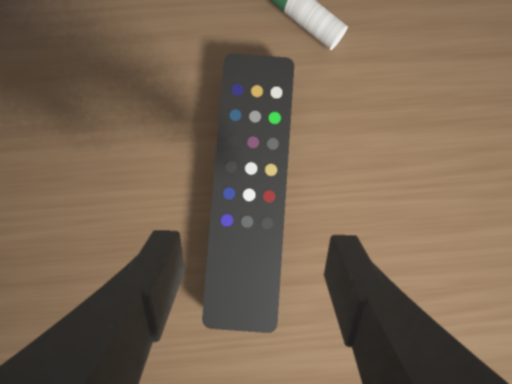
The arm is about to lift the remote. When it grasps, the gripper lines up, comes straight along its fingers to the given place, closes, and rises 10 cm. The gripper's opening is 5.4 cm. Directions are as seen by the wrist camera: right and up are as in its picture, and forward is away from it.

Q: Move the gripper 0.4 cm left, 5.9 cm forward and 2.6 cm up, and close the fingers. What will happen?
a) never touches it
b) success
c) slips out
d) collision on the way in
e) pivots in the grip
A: b

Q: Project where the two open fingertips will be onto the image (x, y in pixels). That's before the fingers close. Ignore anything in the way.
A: [203, 187] and [293, 189]

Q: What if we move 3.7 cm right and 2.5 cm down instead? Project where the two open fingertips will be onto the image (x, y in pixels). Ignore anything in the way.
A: [281, 319] and [424, 323]

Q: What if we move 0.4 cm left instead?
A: [173, 252] and [316, 256]

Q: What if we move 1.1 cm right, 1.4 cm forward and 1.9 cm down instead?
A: [217, 288] and [342, 292]

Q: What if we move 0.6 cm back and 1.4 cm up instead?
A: [178, 217] and [331, 221]

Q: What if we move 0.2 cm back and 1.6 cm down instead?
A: [181, 297] and [327, 301]

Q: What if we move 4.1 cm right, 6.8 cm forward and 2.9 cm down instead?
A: [276, 272] and [361, 274]
